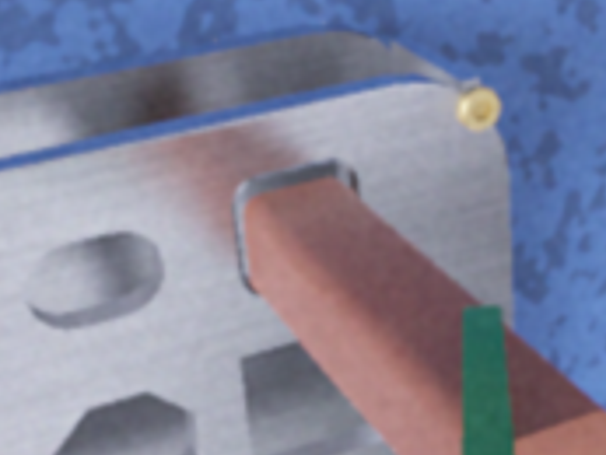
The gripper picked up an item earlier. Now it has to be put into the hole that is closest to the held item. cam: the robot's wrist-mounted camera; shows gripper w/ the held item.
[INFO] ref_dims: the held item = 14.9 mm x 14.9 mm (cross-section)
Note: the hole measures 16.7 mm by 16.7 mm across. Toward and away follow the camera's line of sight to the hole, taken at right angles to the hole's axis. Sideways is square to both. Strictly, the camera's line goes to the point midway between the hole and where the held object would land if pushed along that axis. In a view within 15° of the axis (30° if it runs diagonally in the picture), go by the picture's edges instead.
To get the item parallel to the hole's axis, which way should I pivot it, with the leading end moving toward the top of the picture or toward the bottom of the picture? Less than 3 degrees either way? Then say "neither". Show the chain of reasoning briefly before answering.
Leading end at (298, 235)
30 mm back along its center line: (393, 330)
If it were straight, that would be at (394, 330)
The difference has a component of 0.8 px toward the bottom of the picture
At about 8.49 px/mm, that's 0.8 / 8.49 = 0.1 mm
Its tail end leans asin(0.1 / 30) = 0° that way
Answer: neither
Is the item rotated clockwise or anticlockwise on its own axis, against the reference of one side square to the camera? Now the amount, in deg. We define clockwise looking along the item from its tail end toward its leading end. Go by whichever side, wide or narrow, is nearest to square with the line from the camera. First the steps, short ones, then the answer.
Across its leading end, its midline runs from (246, 248) to (348, 222)
Square to the camera, that would run from (258, 274) to (337, 197)
So it's rolled about 34° clockwise
Answer: 34 degrees clockwise
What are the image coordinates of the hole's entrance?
(299, 228)
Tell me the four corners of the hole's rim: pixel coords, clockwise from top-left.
(235, 186), (351, 158), (359, 266), (248, 297)
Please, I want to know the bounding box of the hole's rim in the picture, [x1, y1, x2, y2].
[235, 158, 359, 297]
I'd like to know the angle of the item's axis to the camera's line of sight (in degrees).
32
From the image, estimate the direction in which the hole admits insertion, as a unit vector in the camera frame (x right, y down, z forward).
[-0.49, -0.36, 0.79]
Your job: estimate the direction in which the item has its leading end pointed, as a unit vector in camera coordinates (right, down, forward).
[-0.49, -0.36, 0.80]
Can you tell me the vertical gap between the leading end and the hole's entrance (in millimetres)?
1.1
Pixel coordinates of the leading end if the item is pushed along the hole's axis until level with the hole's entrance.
(295, 232)
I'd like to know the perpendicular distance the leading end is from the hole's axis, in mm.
0.8
